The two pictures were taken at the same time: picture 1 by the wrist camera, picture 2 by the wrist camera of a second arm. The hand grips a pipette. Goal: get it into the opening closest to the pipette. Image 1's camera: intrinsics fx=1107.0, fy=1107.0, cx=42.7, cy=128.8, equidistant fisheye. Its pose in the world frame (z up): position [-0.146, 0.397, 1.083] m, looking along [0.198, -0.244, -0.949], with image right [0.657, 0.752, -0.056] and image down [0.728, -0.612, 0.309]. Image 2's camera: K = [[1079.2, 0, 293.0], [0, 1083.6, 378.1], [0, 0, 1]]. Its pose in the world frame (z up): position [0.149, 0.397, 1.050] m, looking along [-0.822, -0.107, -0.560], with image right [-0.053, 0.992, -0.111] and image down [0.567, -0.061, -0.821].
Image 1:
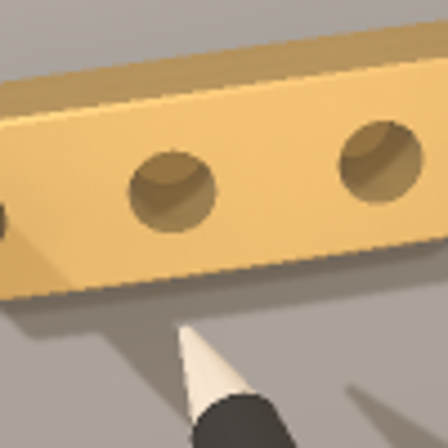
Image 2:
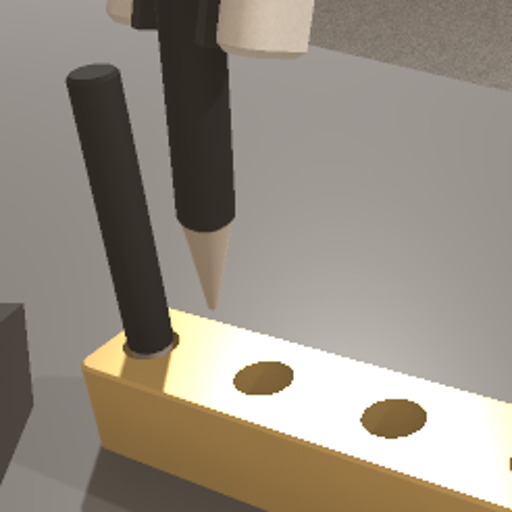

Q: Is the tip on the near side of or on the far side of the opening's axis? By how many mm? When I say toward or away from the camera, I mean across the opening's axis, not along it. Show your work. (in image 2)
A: Image 2: tip at (212, 306), opening at (263, 378)
Image 1: tip at (185, 331), opening at (172, 192)
Let g be the gap along the axis, d the offset away from image 2's camera, and s the offset to the right in image 2
s ≈ -9.6 mm
In image 2 it looks 18.6 mm out along the axis: 0.83 g + 0.56 d + 0.01 s = 18.6
In image 1 it looks 22.9 mm out along the axis: 0.37 g - 0.7 d - 0.62 s = 22.9
Solving: g = 28.6 mm, d = -9.1 mm
Answer: near side, 9.1 mm
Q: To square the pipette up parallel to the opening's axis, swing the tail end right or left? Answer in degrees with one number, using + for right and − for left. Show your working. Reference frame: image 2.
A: Tip at (212, 306)
50 mm back along its center line: (199, 122)
If it were straight, that would be at (176, 103)
The difference has a component of 19.2 px right
At about 4.81 px/mm, that's 19.2 / 4.81 = 4.0 mm
Its tail end leans asin(4.0 / 50) = 5° that way, so its tip points left
Answer: -5
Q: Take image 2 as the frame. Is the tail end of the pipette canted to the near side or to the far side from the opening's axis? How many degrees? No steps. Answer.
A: near side, 12 deg
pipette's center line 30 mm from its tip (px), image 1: (240, 441)
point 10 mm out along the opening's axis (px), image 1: (175, 213)
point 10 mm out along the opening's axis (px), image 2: (258, 345)
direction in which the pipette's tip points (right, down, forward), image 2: [0.00, 0.70, 0.71]
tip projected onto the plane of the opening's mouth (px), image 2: (230, 404)
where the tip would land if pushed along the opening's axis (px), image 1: (176, 258)
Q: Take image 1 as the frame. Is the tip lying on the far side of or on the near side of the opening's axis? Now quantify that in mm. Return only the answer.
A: far side, 13.3 mm
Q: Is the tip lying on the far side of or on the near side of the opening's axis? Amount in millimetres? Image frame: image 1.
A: far side, 13.3 mm
